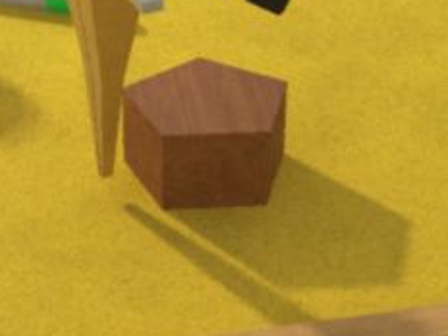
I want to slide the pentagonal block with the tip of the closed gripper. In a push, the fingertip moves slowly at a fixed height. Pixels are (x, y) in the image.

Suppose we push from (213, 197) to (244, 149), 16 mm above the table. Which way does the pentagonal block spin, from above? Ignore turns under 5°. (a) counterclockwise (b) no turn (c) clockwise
a
